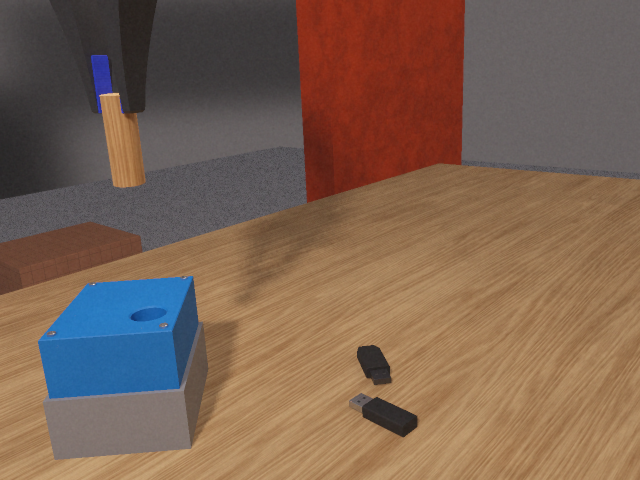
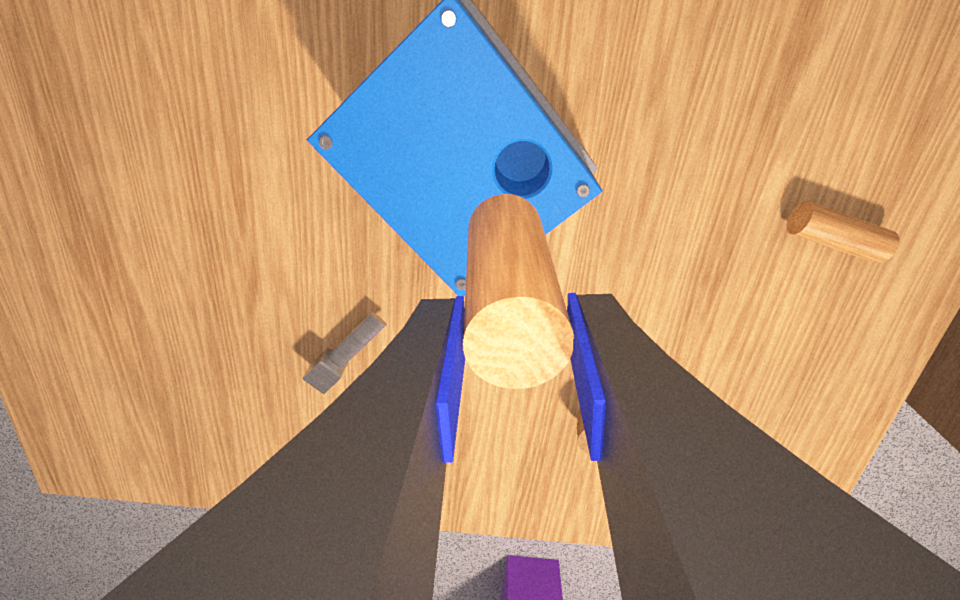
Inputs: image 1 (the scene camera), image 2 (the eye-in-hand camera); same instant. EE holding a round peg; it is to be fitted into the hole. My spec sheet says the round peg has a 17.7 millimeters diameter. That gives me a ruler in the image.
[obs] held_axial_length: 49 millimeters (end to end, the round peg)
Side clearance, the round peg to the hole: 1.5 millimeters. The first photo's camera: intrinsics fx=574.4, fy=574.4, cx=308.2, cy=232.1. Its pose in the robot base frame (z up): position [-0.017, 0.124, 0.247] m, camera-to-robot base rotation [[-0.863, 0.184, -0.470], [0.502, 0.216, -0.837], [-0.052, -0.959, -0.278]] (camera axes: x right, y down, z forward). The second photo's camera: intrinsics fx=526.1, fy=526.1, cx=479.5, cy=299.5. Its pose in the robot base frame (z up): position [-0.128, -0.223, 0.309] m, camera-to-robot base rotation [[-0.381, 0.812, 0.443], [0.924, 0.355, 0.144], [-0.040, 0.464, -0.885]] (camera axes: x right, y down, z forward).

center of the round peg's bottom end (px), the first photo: (129,183)
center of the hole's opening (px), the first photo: (148,313)
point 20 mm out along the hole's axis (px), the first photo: (143,281)
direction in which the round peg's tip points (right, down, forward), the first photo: [0.04, 0.94, 0.33]
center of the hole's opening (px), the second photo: (522,169)
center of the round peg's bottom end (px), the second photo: (504,229)
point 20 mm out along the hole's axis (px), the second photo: (523,184)
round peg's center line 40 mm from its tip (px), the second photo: (515,315)
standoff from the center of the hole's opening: 76.7 mm
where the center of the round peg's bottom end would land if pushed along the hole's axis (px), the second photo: (504,157)
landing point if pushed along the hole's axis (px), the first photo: (147,308)

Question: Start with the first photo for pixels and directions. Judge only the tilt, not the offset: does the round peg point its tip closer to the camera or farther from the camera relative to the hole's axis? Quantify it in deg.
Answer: farther, 3°

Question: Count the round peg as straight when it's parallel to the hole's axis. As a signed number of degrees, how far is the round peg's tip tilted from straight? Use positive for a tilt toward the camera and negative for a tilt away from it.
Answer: -3°

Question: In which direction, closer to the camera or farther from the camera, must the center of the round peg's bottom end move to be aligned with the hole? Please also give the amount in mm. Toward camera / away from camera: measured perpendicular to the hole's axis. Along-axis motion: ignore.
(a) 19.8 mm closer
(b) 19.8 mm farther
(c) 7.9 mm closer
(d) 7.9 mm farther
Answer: c

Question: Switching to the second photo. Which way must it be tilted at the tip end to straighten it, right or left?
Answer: right

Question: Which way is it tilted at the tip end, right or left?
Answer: left
